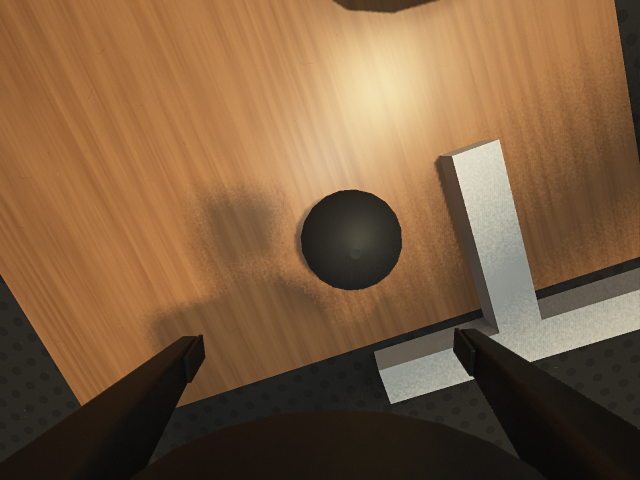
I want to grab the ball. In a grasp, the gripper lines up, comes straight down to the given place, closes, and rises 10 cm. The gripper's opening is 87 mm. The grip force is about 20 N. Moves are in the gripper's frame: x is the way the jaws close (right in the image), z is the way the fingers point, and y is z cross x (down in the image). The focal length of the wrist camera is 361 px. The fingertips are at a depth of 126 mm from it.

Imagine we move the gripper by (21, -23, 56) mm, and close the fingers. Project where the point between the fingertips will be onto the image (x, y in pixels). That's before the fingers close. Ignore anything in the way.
(369, 237)

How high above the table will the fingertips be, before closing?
27 mm

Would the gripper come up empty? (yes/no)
no

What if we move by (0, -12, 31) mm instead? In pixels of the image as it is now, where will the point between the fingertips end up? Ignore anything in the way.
(326, 280)

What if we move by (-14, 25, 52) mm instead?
(299, 334)
